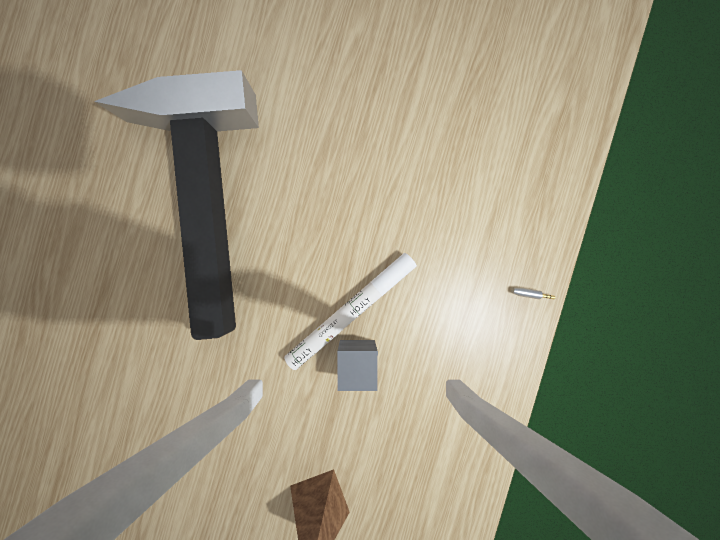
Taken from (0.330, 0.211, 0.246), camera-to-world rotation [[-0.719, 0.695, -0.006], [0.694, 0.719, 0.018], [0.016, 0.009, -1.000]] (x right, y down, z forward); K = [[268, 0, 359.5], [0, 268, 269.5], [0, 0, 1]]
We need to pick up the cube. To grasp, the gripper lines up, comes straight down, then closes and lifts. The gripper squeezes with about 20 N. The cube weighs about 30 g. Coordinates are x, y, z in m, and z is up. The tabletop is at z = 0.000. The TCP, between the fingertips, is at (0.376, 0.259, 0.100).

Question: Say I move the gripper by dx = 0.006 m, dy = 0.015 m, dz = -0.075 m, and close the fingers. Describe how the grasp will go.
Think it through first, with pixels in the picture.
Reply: Open fingertips: (301, 366) and (422, 366)
Their height above the table: 0.026 m
Way in: clear.
The fingers overlap it by 0.007 m from their tips.
Width at the pads: 0.031 m
Once gripped, the pads press on it head-on.
Weight: about 30 g
Center of mass: (357, 363), 0.001 m horizontally from the middle of where it's gripped
The pads can hold that.
Answer: It's held firmly, and lifts cleanly.
